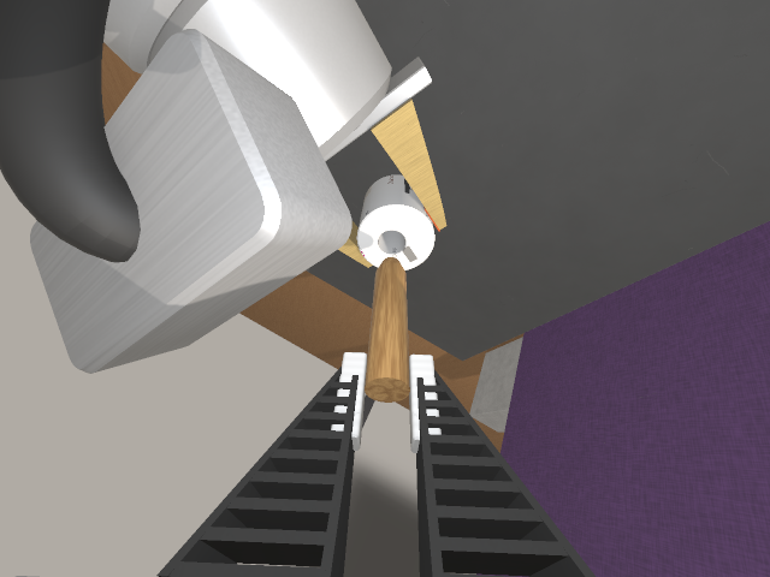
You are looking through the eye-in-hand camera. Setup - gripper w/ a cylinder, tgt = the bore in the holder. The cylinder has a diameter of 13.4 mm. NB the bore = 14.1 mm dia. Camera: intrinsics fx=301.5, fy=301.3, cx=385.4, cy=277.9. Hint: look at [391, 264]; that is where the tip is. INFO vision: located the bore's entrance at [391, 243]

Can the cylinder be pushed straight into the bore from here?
Yes. It's lined up and straight, so slide it straight in.
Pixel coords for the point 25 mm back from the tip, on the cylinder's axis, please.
[389, 302]
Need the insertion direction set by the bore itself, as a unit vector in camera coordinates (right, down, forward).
[0.03, -0.63, 0.78]
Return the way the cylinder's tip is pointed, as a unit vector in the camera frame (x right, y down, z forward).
[0.03, -0.63, 0.78]
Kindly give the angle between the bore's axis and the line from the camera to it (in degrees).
32°
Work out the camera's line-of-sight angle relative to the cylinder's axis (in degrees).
36°
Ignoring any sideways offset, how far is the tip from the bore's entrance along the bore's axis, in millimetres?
18.3 mm
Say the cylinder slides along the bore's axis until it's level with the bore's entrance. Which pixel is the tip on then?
[391, 243]
